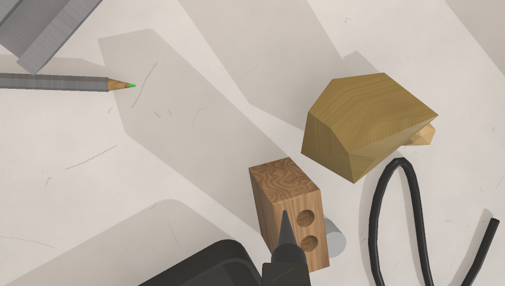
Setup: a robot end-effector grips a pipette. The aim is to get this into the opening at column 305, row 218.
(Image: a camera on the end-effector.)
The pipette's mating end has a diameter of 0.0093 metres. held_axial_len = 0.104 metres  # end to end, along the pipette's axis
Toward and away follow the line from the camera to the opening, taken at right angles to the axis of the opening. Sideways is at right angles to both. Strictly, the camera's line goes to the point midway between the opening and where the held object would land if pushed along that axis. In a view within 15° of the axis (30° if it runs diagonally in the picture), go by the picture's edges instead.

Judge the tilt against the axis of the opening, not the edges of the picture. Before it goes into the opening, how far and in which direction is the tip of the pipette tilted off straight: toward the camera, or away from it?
16° away from the camera

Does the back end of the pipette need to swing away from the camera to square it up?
Yes

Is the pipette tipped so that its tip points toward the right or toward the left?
Its tip points toward the right.

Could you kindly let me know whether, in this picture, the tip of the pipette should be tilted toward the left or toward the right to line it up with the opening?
The tip should be tilted toward the left.

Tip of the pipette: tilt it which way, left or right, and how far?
10° to the left

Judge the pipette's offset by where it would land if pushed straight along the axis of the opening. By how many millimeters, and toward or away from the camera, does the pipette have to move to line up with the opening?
22.1 mm away from the camera.

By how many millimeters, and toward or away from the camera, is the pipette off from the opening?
22.1 mm toward the camera.

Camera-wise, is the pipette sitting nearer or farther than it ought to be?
nearer

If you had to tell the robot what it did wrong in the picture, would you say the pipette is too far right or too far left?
I'd say it's too far left.
